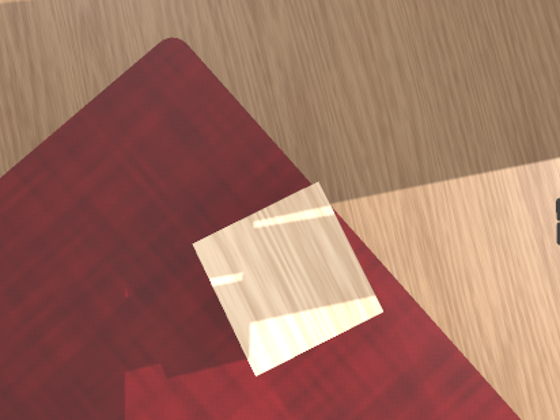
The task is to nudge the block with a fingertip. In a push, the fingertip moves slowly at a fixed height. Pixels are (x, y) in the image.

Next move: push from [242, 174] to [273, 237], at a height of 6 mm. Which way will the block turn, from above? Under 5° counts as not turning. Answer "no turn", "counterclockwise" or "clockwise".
no turn
